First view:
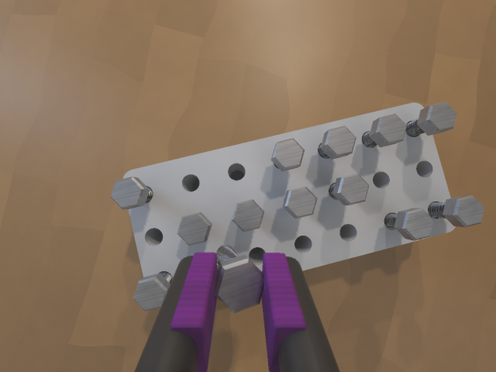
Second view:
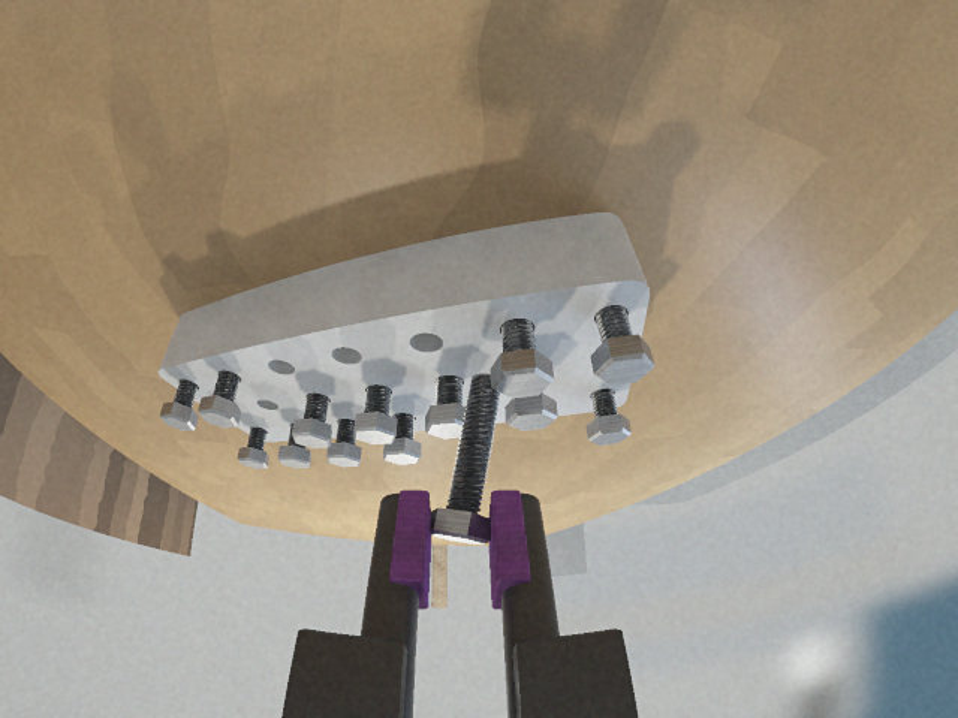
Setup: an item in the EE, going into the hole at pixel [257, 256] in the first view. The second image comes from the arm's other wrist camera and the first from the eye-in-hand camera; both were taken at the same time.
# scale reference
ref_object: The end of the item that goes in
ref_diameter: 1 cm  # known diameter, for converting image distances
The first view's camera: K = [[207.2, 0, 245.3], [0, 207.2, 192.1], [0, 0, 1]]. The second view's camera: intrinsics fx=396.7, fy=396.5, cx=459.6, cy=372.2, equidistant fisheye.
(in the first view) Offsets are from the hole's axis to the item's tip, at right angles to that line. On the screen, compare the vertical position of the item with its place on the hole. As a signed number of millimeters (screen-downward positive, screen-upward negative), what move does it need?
+4.5 mm
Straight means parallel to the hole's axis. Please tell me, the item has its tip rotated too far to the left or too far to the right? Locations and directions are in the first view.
Too far to the left.
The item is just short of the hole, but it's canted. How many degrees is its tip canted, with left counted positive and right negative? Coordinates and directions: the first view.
+11°
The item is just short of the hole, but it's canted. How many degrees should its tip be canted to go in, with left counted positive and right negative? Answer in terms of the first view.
-11°
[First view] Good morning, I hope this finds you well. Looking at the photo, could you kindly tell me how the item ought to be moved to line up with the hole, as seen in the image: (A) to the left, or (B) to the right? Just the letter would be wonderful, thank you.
B
